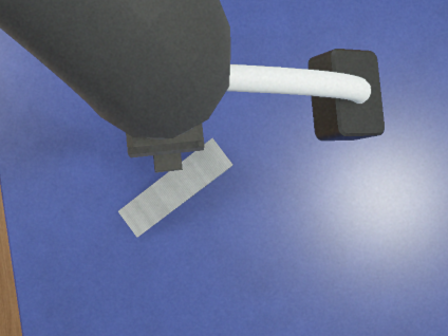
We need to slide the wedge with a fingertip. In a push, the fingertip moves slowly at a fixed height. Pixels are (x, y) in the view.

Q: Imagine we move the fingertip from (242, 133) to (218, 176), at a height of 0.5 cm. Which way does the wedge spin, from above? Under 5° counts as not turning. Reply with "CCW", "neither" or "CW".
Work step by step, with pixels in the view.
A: In the view, it goes mostly down.
The center of mass is at (187, 179).
The push's line passes right of the center of mass.
Pushing down, right of the center of mass, turns it clockwise.
Answer: CW
